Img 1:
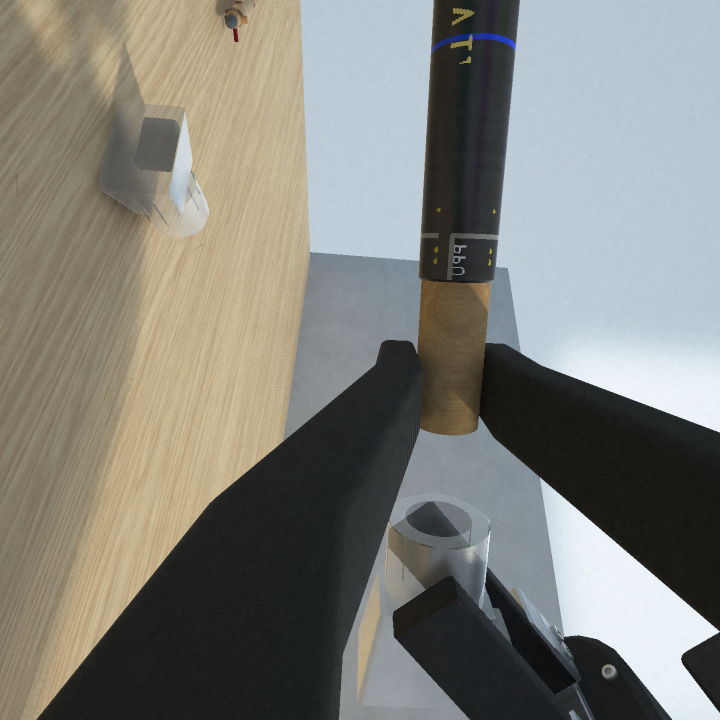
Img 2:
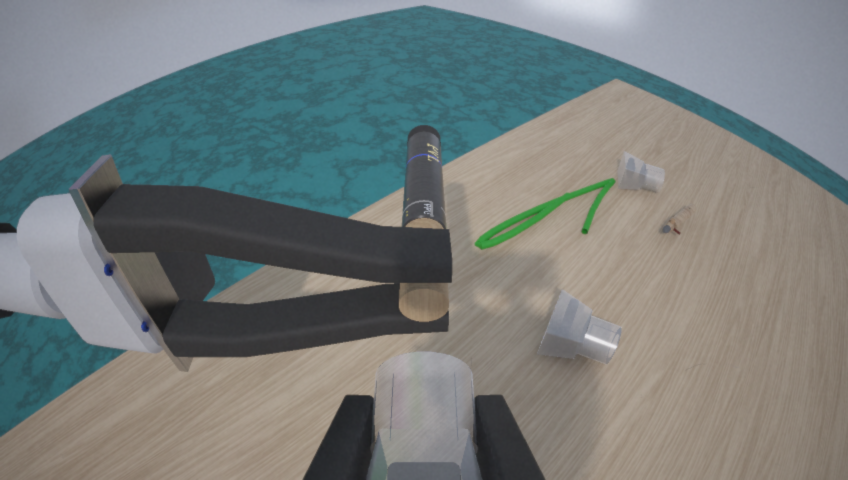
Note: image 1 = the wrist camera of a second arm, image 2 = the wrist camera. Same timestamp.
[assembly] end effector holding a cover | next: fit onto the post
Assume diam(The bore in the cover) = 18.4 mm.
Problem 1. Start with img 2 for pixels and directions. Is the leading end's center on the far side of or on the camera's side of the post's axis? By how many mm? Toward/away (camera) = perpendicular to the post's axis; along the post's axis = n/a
0.0 mm
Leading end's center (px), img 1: (438, 517)
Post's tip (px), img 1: (445, 423)
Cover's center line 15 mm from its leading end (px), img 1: (435, 564)
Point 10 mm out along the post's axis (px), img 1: (442, 458)
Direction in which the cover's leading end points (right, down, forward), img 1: [0.03, -0.97, -0.23]
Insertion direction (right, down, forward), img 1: [0.03, -0.97, -0.23]
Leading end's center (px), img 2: (424, 377)
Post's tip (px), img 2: (424, 305)
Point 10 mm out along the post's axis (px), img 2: (424, 329)
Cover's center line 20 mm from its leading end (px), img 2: (424, 439)
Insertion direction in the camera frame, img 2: [0.00, -0.65, 0.76]
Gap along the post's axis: 28.1 mm
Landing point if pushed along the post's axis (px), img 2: (424, 305)
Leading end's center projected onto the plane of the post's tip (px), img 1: (445, 423)
